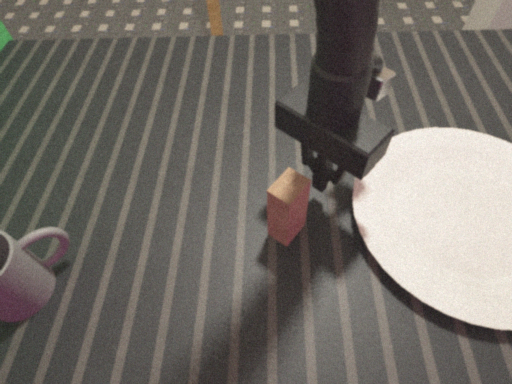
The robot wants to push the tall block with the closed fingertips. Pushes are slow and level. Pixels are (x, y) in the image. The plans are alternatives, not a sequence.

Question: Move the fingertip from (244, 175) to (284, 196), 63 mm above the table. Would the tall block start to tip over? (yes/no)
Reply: yes

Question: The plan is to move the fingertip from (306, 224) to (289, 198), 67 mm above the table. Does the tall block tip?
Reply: Yes.
